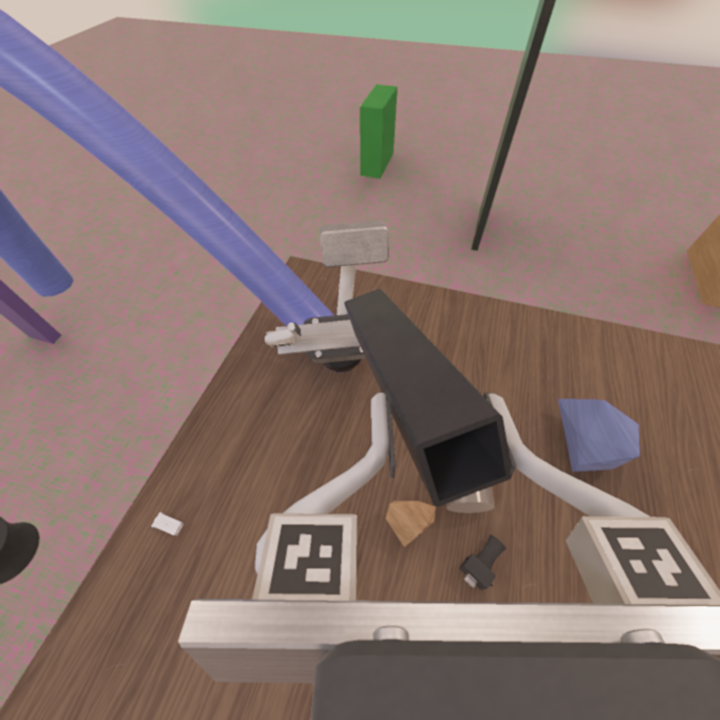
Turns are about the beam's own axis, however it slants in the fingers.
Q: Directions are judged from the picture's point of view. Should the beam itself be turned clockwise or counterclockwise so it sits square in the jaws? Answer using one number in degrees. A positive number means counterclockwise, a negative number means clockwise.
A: -18
